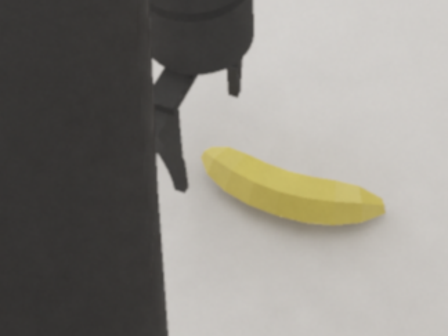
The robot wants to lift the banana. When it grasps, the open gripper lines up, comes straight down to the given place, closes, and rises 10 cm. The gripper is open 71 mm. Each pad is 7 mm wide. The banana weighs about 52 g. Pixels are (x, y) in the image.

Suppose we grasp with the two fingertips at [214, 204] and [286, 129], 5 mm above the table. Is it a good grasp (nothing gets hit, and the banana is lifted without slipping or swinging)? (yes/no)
yes
